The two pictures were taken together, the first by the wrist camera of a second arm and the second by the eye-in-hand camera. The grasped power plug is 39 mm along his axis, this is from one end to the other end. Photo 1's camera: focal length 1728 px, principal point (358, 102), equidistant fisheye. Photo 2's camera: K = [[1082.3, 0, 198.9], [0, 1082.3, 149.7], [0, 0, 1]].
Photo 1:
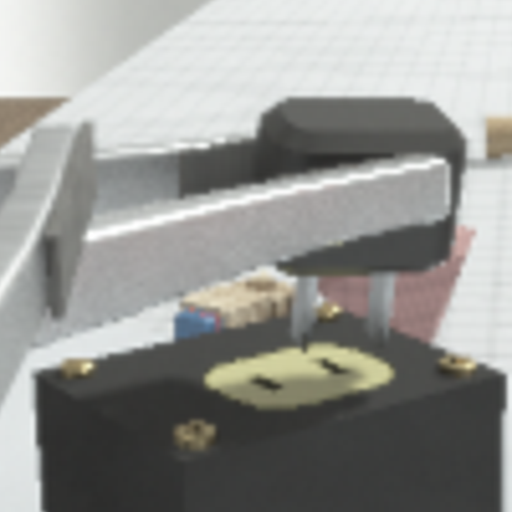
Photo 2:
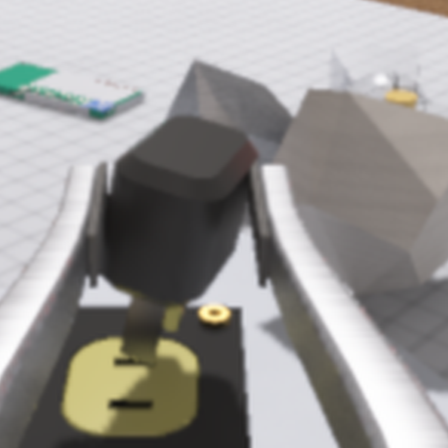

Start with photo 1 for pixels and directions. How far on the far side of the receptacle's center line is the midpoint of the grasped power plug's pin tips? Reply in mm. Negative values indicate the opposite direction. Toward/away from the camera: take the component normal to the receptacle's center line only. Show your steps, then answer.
Photo 1: tip at (337, 343), receptacle at (298, 374)
Photo 2: tip at (149, 341), receptacle at (132, 382)
Let g be the gap along the axis, d the offset away from photo 1's camera, and s the offset to the right in photo 1
s ≈ 6.3 mm
In photo 1 it looks 4.9 mm out along the axis: 0.94 g + 0.33 d = 4.9
In photo 2 it looks 3.2 mm across the axis (right is positive): -0.78 d + 0.63 s = 3.2
Solving: g = 4.9 mm, d = 1.0 mm
Final answer: 1.0
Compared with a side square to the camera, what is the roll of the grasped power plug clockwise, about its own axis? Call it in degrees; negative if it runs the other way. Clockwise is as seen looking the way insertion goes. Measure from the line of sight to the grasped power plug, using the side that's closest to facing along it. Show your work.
Across its tip, its midline runs from (295, 345) to (379, 341)
Square to the camera, that would run from (293, 337) to (382, 348)
So it's rolled about 21° counterclockwise
Final answer: -21
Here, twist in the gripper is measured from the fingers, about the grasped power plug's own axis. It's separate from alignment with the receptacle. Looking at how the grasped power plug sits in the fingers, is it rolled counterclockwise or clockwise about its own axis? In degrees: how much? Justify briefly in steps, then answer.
Across its tip, its midline runs from (295, 345) to (379, 341)
Square in the fingers, that would run from (301, 351) to (372, 334)
So it's rolled about 19° clockwise
Final answer: 19 deg clockwise
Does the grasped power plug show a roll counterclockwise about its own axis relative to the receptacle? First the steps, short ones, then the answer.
Across its tip, its midline runs from (295, 345) to (379, 341)
Matched to the receptacle, that would run from (301, 351) to (373, 334)
So it's rolled about 18° clockwise
Final answer: No
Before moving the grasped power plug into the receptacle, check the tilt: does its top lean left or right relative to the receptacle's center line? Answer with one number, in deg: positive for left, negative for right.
-7
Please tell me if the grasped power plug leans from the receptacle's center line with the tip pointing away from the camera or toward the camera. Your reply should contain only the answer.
Away
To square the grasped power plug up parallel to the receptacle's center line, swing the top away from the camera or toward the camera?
Away
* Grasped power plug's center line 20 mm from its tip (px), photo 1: (351, 228)
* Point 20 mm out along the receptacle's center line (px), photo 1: (296, 254)
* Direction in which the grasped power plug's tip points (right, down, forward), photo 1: [-0.11, 0.94, 0.33]
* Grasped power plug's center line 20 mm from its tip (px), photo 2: (171, 244)
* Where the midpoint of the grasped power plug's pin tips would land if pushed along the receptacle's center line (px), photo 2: (149, 364)
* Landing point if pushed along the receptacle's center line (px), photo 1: (338, 371)
